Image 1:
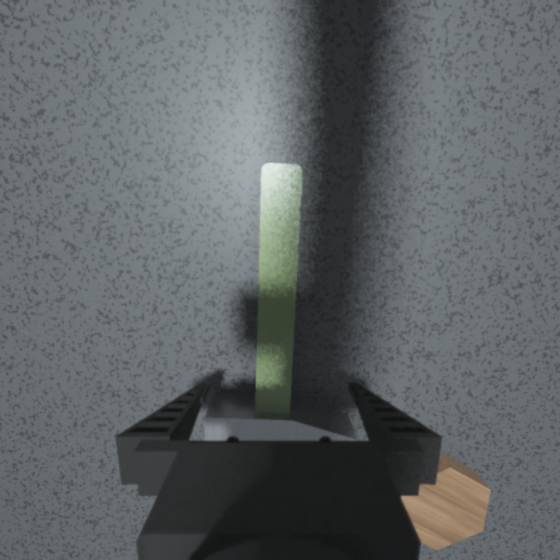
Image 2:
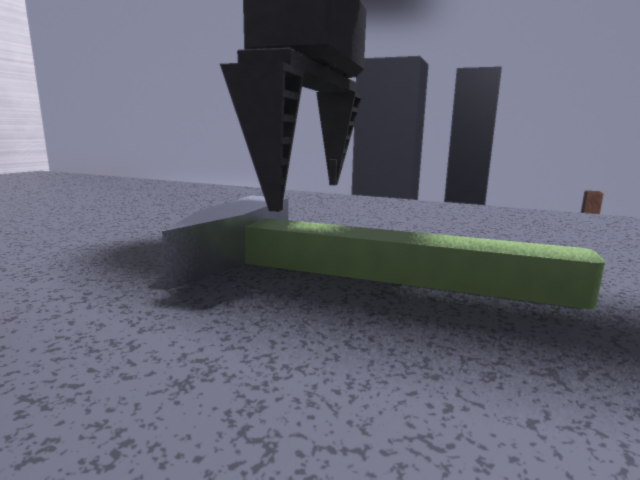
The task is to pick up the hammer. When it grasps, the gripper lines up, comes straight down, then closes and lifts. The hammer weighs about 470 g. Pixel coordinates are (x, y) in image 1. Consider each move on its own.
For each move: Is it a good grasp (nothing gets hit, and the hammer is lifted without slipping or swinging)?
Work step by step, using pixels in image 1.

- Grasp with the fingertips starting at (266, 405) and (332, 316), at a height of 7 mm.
Way in: a finger hits the hammer at (267, 426).
Answer: No.

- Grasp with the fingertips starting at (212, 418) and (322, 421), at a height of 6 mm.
Way in: a finger hits the hammer at (328, 440).
Answer: No.

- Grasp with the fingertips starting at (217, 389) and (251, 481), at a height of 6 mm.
Way in: clear.
The fingers overlap it by 20 mm from their tips.
Width at the pads: 25 mm
Once gripped, the pads press on it head-on.
Weight: about 470 g
Center of mass: (268, 411), 32 mm horizontally from the middle of where it's gripped
The pads can hold that.
Answer: Yes.
